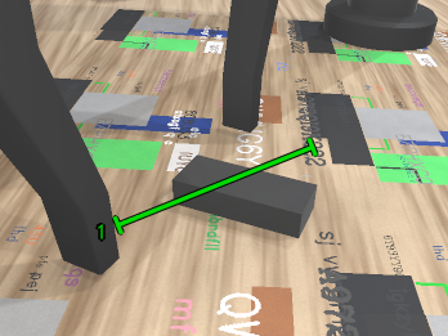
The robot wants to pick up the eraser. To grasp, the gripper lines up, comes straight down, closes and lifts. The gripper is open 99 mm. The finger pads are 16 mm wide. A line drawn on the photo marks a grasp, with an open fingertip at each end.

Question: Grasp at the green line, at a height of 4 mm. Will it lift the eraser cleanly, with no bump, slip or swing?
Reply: Yes.
